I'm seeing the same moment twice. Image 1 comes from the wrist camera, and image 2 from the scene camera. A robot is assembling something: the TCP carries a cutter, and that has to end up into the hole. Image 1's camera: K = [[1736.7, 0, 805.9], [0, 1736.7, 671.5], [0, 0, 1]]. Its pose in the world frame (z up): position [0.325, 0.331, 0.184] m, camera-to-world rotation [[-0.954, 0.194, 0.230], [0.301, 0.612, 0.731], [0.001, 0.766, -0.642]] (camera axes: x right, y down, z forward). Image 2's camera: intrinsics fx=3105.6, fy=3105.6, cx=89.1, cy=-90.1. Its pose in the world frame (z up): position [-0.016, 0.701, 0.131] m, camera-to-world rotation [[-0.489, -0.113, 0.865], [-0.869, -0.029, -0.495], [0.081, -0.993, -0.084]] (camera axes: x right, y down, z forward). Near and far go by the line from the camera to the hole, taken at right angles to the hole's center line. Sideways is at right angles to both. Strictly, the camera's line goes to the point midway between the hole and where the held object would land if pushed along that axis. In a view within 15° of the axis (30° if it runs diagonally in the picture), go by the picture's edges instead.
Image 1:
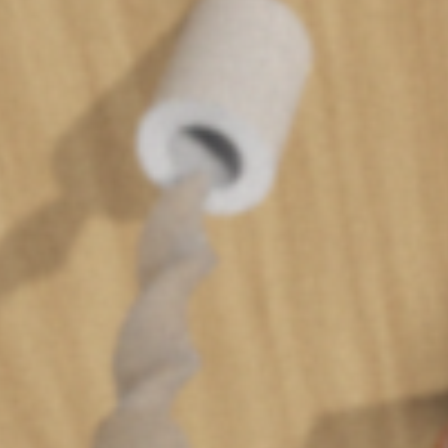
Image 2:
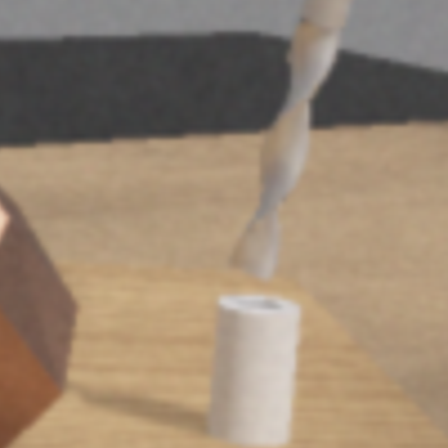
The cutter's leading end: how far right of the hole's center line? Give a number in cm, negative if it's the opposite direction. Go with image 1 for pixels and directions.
-0.01
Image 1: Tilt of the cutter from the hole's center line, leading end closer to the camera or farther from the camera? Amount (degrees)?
Farther, 12 degrees
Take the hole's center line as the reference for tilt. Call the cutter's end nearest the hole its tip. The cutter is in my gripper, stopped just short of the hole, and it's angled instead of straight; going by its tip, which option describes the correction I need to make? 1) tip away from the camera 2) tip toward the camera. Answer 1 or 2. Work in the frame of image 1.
2
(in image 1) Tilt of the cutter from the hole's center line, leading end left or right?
Left
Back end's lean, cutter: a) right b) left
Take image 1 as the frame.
a
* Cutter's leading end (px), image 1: (188, 200)
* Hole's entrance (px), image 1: (205, 157)
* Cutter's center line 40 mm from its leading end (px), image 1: (148, 409)
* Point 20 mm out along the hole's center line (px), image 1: (161, 273)
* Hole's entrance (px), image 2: (259, 304)
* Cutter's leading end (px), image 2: (250, 271)
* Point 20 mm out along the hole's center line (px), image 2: (269, 188)
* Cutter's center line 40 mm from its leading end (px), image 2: (312, 51)
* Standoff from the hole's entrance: 0.54 cm
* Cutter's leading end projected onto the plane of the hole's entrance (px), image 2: (248, 302)
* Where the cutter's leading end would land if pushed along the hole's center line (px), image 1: (199, 171)
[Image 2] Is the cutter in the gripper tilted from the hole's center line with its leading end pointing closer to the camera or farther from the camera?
Farther
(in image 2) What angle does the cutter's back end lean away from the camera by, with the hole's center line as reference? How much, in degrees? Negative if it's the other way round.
-7
